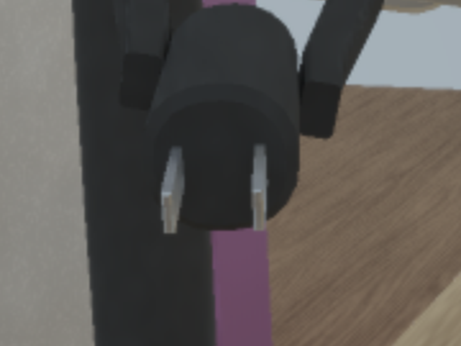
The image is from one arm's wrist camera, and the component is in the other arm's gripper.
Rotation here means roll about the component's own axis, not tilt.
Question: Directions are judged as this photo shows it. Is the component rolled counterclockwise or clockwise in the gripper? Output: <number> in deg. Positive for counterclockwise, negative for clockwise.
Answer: 12

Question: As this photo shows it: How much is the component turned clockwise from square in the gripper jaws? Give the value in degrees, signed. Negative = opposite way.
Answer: -12

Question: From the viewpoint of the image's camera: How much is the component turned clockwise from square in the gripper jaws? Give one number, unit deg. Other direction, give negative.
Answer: -12
